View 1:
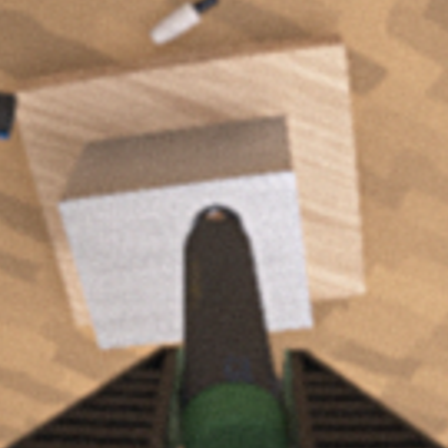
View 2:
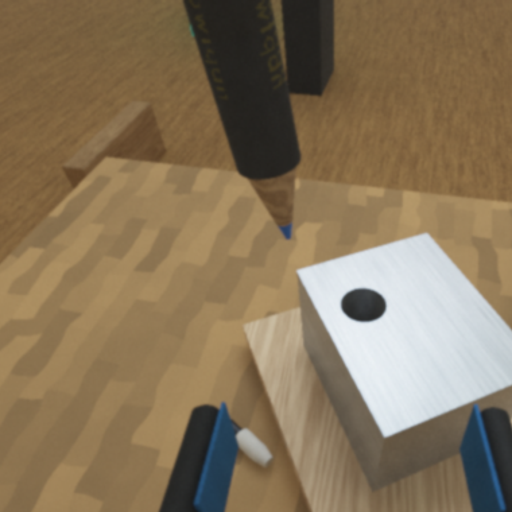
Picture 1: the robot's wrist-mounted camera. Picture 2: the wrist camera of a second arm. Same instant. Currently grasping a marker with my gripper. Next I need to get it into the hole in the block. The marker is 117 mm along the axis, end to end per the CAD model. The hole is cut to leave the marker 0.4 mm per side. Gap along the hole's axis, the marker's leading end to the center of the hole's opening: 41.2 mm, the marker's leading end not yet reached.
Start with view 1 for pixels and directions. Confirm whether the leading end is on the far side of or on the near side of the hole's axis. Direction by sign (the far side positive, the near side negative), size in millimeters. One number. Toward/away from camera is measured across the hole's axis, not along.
-29

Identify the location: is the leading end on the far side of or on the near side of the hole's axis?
near side
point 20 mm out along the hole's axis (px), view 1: (216, 256)
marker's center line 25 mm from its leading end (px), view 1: (217, 245)

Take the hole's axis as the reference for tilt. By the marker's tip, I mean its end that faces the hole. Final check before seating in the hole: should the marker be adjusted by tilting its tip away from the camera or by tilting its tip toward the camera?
It should be adjusted by tilting its tip 7° toward the camera.

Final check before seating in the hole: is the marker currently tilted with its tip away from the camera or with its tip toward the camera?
It is tilted with its tip 7° away from the camera.
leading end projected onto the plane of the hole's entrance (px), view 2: (296, 316)
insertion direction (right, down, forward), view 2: [-0.01, 0.63, 0.78]
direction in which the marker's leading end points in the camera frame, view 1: [-0.04, -0.42, 0.91]
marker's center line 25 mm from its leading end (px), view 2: (270, 169)
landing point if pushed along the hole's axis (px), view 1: (218, 156)
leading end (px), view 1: (214, 212)

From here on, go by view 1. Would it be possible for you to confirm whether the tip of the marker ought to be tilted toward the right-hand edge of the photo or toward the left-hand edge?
It ought to be tilted toward the right-hand edge.

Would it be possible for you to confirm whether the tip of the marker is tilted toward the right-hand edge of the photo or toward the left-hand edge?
It is tilted toward the left-hand edge.
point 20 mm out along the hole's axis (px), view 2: (366, 270)
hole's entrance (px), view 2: (363, 304)
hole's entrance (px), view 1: (217, 228)
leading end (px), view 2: (288, 237)
